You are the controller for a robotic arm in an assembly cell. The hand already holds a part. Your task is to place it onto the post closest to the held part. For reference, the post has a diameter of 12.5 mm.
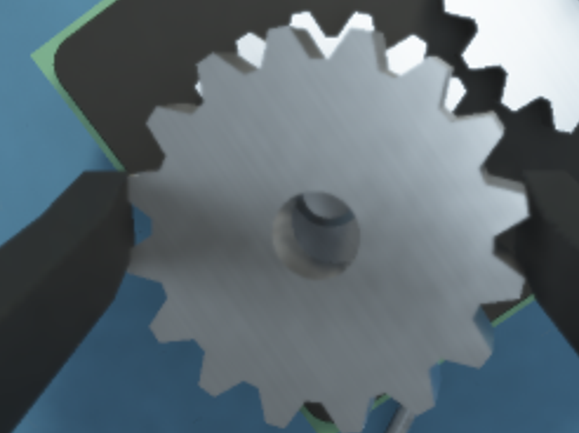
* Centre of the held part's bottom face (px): (332, 222)
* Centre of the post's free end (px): (330, 191)
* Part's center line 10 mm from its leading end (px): (318, 233)
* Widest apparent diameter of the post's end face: 54 px
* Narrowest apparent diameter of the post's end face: 53 px
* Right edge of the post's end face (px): (357, 191)
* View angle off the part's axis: 15°
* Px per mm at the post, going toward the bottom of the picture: 6.1
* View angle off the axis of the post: 8°
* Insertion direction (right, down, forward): [0.00, -0.17, 0.99]
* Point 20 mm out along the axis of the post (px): (330, 211)
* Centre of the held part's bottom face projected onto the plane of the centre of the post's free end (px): (331, 214)
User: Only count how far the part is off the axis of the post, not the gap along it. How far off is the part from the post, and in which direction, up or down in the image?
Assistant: 4 mm down
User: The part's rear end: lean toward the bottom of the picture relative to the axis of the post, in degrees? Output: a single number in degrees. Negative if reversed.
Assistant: 0
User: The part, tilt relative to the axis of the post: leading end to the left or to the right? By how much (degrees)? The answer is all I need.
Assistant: Right, 12°
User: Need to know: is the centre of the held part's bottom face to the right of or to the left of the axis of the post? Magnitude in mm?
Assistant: 0 mm
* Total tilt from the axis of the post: 12°
